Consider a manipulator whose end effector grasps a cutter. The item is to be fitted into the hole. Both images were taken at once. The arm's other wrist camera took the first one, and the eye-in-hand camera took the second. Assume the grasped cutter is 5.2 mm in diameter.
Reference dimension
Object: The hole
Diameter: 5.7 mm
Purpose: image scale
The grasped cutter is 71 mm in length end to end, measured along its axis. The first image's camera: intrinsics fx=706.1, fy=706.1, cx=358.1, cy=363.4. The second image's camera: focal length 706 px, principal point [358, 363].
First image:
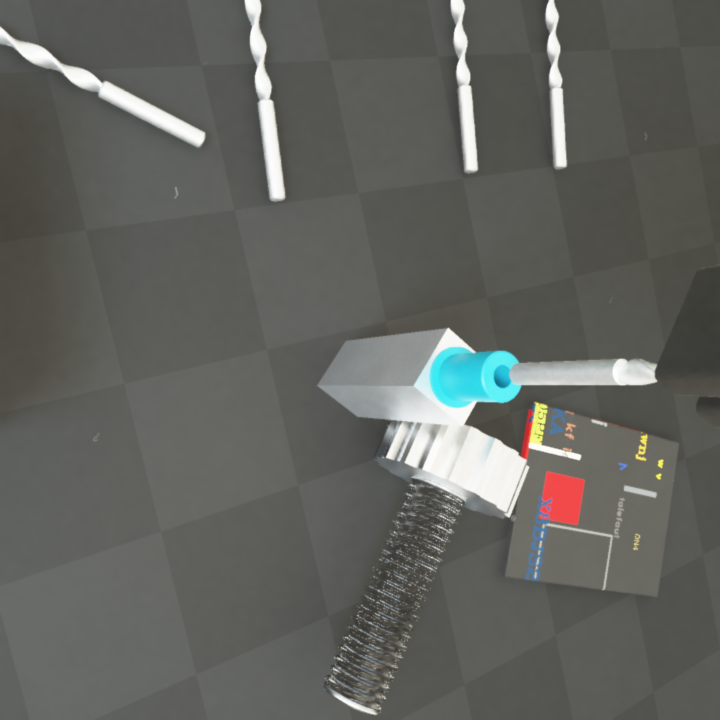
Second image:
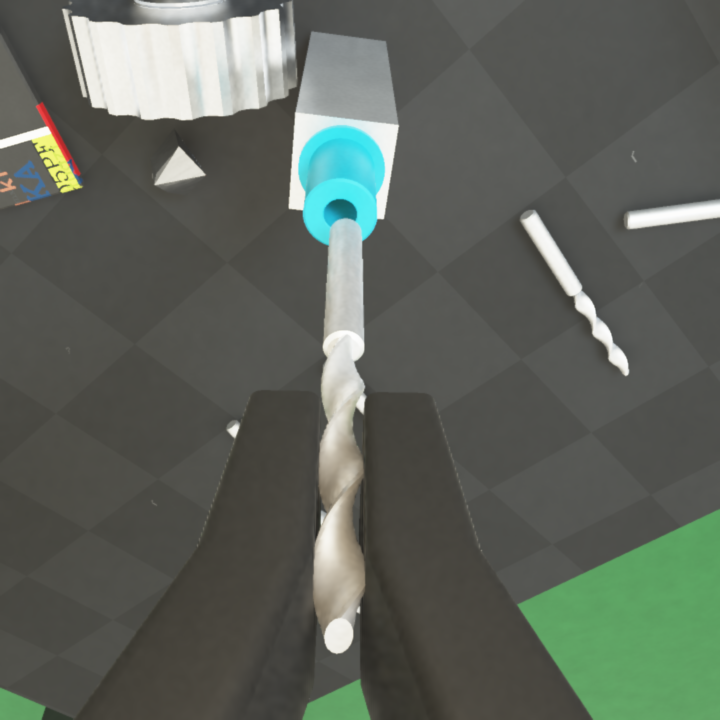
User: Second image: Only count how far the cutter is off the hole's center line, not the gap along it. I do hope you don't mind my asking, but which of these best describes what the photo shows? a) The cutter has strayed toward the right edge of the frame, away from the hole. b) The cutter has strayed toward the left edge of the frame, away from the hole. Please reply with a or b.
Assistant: a

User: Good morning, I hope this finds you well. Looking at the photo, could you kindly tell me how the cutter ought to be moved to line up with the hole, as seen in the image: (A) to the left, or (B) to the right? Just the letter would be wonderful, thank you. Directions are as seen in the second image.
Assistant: A
